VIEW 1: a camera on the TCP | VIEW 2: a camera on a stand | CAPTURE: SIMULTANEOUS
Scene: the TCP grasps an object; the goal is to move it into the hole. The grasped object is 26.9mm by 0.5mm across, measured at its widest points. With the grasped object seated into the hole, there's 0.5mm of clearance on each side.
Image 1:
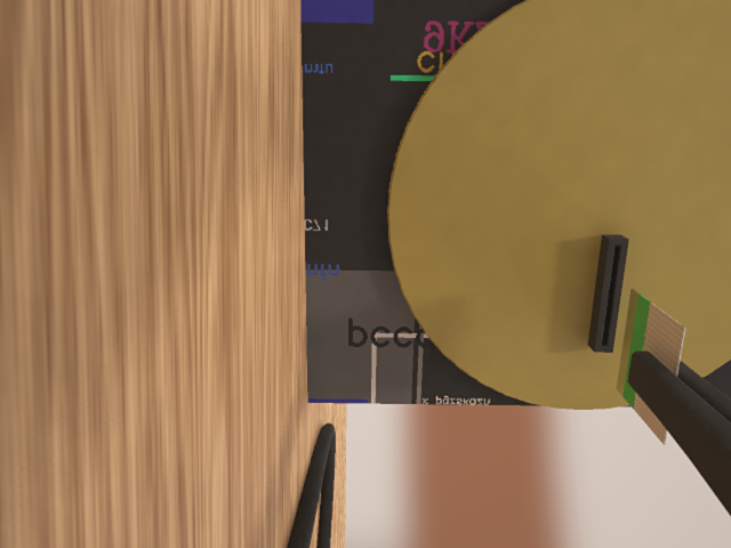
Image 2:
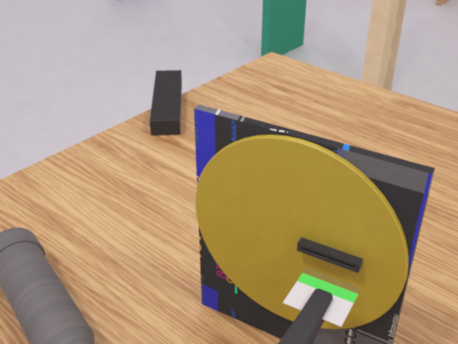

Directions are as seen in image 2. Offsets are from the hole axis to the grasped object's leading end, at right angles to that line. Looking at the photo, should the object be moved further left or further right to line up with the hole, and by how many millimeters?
Further left, 7.1 mm
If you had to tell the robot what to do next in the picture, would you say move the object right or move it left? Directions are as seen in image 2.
I'd say move it left.
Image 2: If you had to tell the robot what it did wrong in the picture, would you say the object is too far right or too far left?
I'd say it's too far right.
